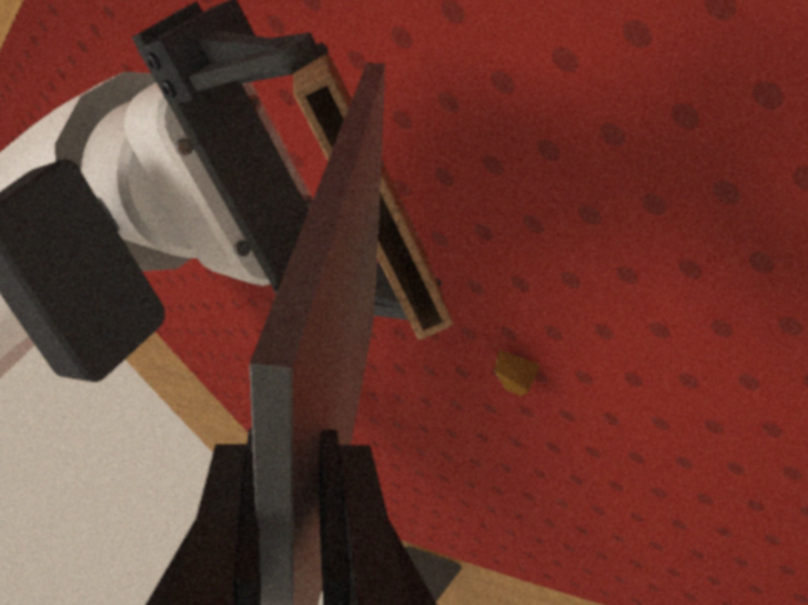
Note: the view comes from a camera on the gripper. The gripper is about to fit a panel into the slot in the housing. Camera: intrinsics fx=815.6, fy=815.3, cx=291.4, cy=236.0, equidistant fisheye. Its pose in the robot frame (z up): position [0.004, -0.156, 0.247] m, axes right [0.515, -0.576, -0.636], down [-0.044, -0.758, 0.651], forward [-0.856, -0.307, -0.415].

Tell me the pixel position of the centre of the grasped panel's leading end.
[370, 201]
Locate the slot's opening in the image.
[378, 215]
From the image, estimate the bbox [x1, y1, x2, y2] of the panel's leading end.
[357, 61, 385, 322]
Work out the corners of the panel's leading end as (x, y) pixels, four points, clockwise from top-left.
[366, 61], [385, 63], [373, 322], [357, 320]
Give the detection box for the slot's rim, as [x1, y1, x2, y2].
[304, 84, 443, 331]
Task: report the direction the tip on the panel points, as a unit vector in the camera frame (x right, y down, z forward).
[0.18, -0.45, 0.87]
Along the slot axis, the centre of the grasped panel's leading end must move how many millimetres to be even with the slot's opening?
2.8 mm
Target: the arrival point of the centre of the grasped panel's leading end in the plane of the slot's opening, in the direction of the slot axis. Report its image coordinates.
[369, 196]
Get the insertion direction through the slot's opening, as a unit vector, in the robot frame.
[-0.78, 0.00, -0.63]
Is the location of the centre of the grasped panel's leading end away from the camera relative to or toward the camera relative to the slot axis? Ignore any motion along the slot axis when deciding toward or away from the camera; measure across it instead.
toward
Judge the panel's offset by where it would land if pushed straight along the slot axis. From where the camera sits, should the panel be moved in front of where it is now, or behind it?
behind
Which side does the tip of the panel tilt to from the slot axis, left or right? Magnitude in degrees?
right, 12 degrees
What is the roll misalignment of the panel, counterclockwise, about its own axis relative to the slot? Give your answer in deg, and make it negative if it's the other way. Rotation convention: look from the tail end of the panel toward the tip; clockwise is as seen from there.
-27
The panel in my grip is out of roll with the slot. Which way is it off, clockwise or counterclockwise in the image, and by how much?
Clockwise, by 27°.
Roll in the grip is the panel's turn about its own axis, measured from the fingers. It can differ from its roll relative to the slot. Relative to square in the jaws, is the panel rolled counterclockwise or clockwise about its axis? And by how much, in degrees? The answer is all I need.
0 degrees
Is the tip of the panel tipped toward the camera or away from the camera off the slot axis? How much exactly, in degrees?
toward, 2 degrees
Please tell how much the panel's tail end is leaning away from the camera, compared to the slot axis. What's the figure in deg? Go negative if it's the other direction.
2
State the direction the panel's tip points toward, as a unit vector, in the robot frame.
[-0.64, -0.03, -0.77]
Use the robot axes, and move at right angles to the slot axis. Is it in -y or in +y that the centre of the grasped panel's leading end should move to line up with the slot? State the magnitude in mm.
-y, 4.4 mm
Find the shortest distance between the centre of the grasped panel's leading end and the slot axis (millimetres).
4.5 mm
